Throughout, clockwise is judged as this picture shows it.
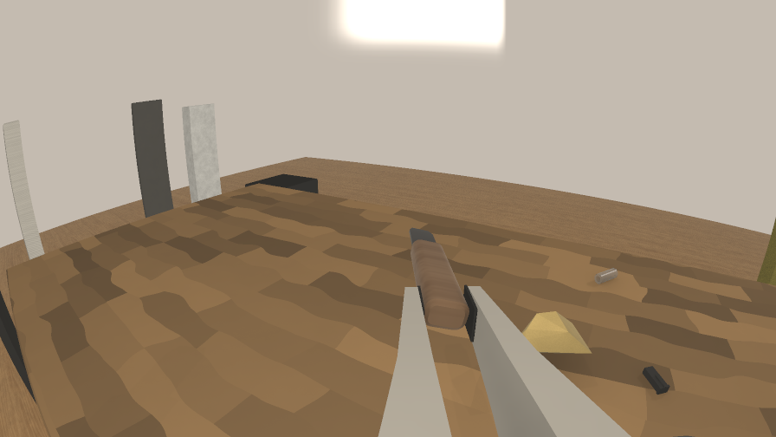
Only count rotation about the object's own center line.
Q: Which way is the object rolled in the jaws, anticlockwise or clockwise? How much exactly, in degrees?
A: 12 degrees clockwise
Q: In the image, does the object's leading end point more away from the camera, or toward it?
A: Away
